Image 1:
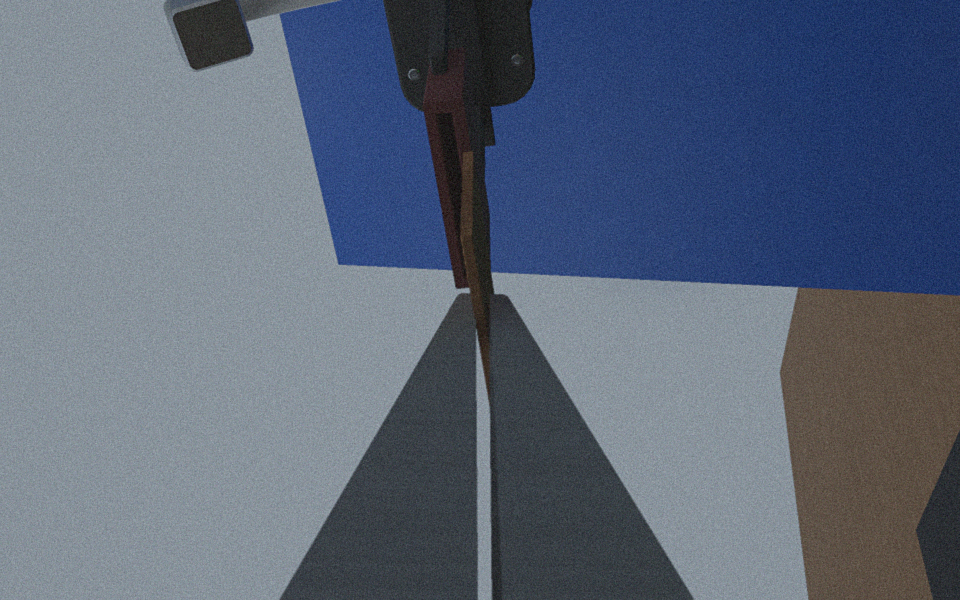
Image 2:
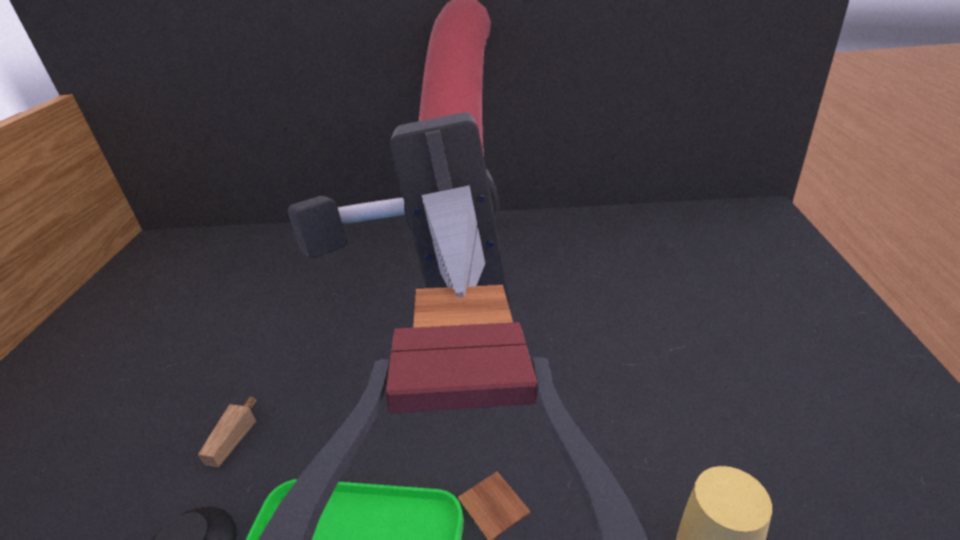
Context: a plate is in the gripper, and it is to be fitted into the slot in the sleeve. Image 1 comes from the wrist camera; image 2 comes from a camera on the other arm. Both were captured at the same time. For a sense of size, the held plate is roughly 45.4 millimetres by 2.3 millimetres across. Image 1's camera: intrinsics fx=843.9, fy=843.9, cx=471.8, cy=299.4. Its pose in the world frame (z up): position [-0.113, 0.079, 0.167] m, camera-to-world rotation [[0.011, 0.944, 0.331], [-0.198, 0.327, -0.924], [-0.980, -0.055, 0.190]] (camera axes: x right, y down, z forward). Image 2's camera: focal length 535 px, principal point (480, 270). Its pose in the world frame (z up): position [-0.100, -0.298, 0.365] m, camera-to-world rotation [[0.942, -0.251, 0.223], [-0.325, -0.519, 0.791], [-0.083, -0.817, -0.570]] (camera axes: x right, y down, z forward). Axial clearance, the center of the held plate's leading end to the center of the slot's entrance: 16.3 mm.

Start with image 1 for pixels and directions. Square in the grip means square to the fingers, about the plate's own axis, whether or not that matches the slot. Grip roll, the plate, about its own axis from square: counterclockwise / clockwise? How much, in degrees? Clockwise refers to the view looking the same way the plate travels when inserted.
counterclockwise, 10°
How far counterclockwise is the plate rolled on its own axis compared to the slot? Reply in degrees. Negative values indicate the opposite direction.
0
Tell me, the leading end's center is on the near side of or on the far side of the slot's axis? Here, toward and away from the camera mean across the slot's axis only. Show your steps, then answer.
Image 1: leading end at (481, 238), slot at (459, 200)
Image 2: leading end at (463, 326), slot at (457, 335)
Let g be the gap along the axis, d the offset away from image 1's camera, and s the offset to the right in image 1
s ≈ 5.8 mm
In image 1 it looks 8.9 mm out along the axis: 0.44 g + 0.9 d - 0.03 s = 8.9
In image 2 it looks 2.9 mm across the axis (right is positive): 0.99 d + 0.13 s = 2.9
Solving: g = 16.2 mm, d = 2.2 mm
=> far side
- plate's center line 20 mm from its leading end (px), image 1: (482, 281)
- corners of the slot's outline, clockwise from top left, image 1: (437, 114), (451, 112), (478, 276), (465, 278)
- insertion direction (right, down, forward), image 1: [0.01, -0.54, 0.84]
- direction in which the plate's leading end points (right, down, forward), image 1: [0.00, -0.54, 0.84]
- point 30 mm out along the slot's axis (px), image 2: (455, 302)
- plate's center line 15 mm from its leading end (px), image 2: (461, 311)
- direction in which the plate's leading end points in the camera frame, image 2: [0.08, 0.40, -0.91]
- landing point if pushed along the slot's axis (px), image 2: (465, 345)
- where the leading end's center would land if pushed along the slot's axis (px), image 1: (481, 208)
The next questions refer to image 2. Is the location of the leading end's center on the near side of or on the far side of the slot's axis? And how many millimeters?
far side, 5.5 mm
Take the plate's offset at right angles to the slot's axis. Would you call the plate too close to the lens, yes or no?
No
